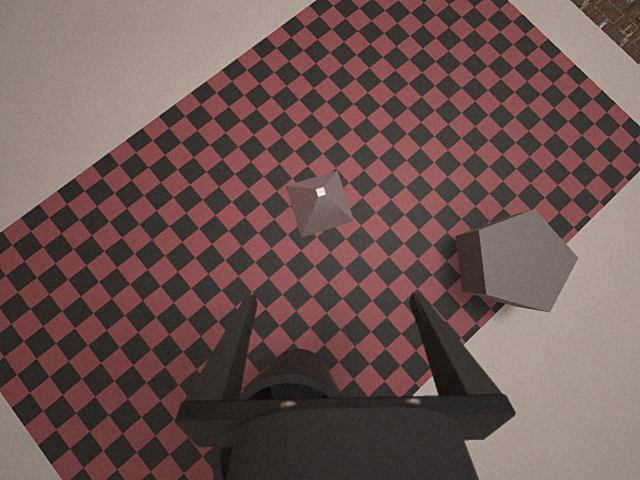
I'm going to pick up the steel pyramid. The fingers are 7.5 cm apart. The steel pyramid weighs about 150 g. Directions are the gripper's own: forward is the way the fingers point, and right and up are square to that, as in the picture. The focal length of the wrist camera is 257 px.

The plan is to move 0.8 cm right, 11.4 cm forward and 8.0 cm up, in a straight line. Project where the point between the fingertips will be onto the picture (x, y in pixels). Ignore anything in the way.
(340, 77)

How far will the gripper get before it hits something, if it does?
All the way
